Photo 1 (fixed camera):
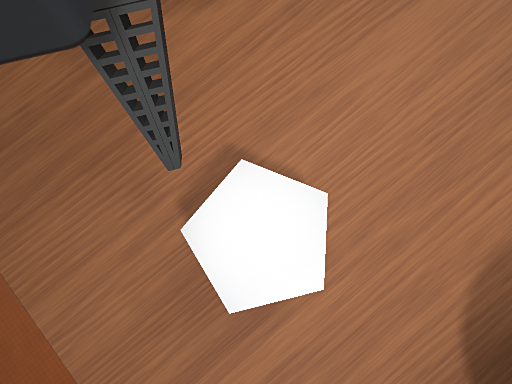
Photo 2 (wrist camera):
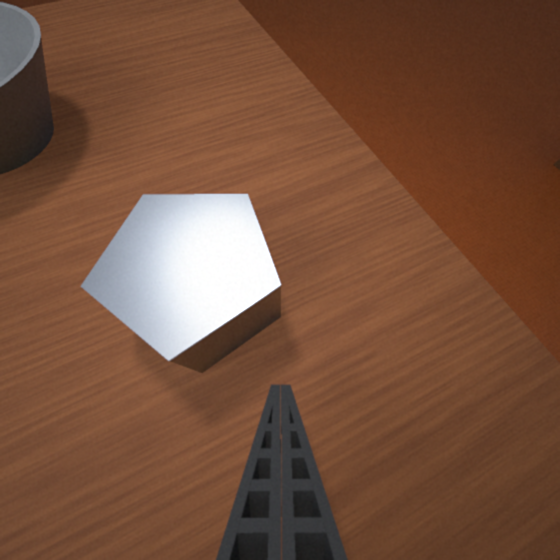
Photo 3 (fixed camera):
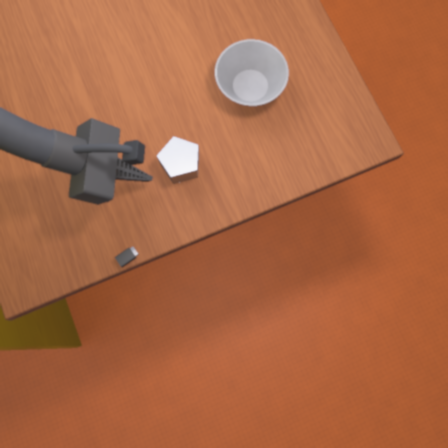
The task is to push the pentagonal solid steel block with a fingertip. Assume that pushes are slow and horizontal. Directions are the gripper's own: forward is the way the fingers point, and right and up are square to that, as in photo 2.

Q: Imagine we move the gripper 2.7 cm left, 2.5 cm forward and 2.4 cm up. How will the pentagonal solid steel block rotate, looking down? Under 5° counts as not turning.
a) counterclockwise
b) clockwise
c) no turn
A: c

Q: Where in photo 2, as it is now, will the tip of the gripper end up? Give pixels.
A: [222, 316]

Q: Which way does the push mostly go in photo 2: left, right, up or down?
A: up

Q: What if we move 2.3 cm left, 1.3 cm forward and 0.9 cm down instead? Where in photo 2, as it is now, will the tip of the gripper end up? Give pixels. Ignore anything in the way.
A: [231, 392]
